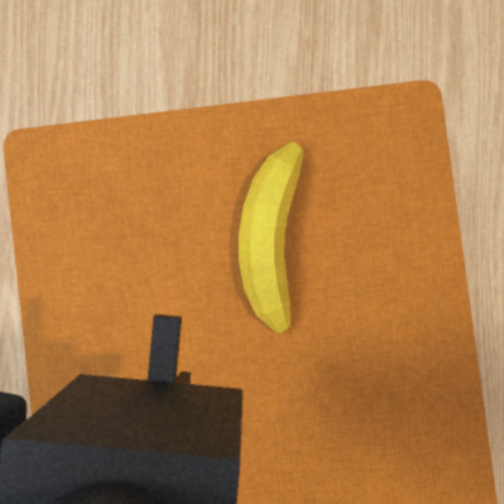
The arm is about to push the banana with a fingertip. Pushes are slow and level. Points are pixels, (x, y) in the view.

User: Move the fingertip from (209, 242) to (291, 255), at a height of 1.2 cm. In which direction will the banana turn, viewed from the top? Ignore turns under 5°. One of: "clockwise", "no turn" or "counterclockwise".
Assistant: counterclockwise
